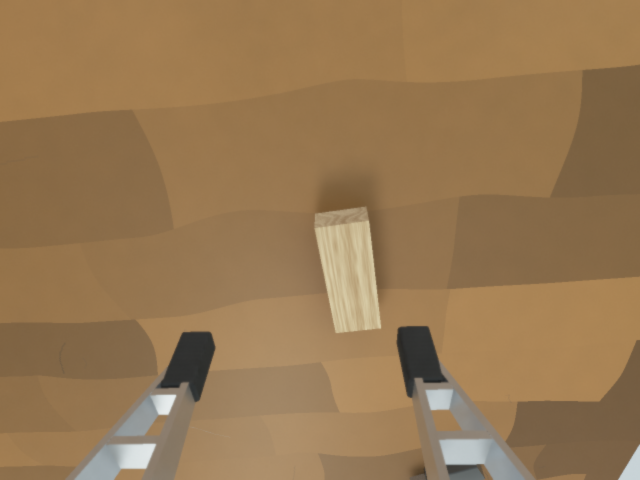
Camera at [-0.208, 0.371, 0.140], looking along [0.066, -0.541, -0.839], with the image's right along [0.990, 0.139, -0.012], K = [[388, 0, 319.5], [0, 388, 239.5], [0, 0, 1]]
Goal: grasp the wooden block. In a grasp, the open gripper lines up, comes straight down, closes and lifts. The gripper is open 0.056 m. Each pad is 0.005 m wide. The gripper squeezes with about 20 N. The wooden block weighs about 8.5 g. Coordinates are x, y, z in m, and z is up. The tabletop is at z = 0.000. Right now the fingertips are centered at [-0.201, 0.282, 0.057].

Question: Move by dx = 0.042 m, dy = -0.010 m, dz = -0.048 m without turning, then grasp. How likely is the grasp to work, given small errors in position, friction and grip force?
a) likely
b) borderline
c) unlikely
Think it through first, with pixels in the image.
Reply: Open fingertips: [338, 281] and [469, 278]
Their height above the table: 0.009 m
Way in: a finger hits the wooden block at [336, 291].
Answer: c

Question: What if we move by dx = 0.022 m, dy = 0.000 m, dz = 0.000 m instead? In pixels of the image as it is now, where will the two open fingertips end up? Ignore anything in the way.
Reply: [284, 347] and [466, 342]

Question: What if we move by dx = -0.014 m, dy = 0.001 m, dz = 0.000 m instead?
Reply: [167, 333] and [352, 328]

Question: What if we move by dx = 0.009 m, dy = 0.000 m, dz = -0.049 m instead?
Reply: [264, 251] and [399, 247]

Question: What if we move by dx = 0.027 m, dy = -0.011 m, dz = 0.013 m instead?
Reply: [294, 408] and [484, 404]

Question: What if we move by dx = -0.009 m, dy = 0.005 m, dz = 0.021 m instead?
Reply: [158, 384] and [378, 380]
